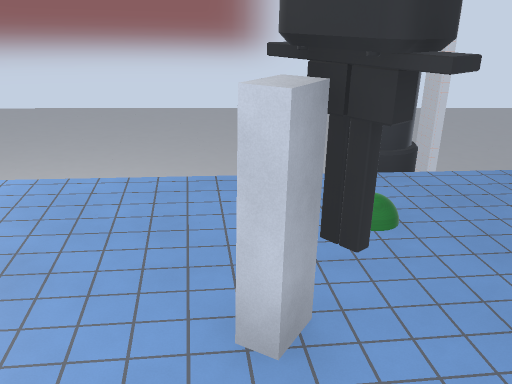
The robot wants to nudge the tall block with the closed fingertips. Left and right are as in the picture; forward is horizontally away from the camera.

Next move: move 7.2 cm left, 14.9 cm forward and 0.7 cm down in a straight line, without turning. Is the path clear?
Yes.
